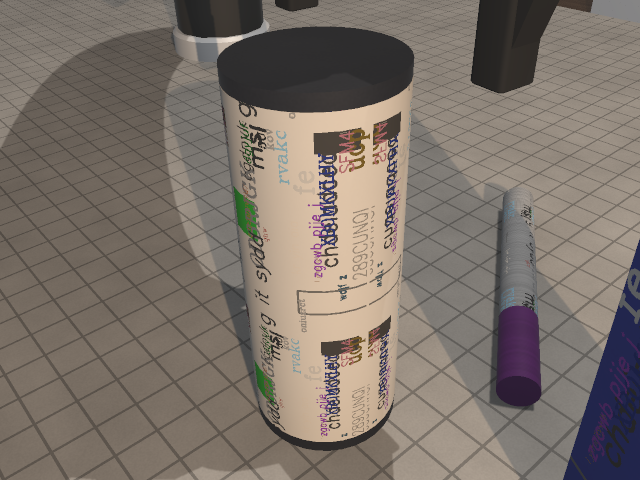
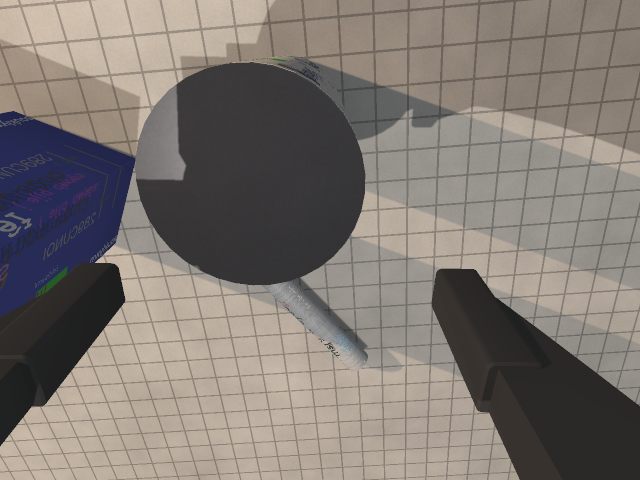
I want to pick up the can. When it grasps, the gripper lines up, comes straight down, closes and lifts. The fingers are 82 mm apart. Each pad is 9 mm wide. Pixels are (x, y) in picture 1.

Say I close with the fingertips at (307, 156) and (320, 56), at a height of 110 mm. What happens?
A finger hits the can on the way in.
